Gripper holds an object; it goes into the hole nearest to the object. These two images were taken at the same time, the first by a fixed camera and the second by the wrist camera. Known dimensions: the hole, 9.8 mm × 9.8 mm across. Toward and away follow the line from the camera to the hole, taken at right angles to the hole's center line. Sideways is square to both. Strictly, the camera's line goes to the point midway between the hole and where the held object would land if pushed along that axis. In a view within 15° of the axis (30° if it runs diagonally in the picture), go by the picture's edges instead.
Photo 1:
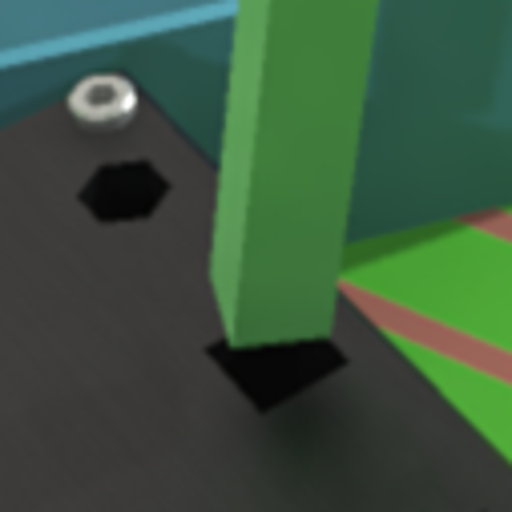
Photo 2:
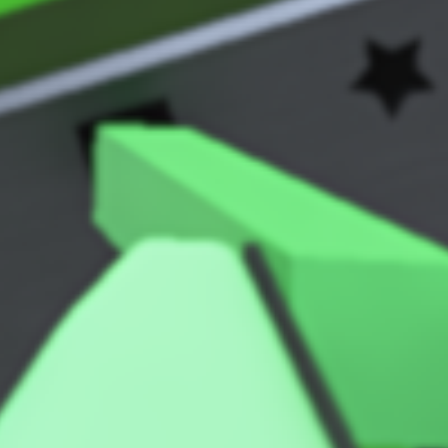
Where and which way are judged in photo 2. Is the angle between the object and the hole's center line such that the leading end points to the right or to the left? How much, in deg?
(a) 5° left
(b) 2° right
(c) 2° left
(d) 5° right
a
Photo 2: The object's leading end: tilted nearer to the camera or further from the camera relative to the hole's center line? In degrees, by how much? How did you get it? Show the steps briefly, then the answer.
Leading end at (142, 175)
50 mm back along its center line: (241, 249)
If it were straight, that would be at (226, 377)
The difference has a component of 109.5 px nearer to the camera
At about 14.24 px/mm, that's 109.5 / 14.24 = 7.7 mm
Its back end leans asin(7.7 / 50) = 9° that way, so its leading end points further from the camera
Final answer: further, 9°
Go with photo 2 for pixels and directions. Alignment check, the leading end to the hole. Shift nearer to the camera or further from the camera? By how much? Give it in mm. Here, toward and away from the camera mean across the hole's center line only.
0.0 mm
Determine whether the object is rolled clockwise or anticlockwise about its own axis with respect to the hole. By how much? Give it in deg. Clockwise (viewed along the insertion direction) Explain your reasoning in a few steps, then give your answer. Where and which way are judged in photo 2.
Across its leading end, its midline runs from (141, 222) to (144, 128)
Matched to the hole, that would run from (157, 220) to (127, 131)
So it's rolled about 21° clockwise
Final answer: clockwise, 21°
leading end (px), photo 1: (269, 304)
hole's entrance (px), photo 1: (276, 355)
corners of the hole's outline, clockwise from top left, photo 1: (202, 349), (290, 298), (351, 362), (261, 415)
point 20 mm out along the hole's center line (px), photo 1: (255, 200)
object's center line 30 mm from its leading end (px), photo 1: (300, 48)
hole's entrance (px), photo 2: (134, 156)
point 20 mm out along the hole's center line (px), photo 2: (159, 216)
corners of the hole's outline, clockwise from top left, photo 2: (72, 125), (166, 95), (196, 187), (103, 217)
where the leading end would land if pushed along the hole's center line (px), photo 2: (134, 156)
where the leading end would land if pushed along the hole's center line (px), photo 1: (276, 355)
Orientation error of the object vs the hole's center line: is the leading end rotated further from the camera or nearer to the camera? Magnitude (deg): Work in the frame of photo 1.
0°
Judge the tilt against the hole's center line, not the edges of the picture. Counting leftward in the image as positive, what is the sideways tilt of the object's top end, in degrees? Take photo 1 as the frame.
-10°
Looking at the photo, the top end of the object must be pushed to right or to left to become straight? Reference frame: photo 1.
left
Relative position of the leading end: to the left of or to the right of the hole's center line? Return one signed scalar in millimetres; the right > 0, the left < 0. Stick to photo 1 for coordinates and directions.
0.0
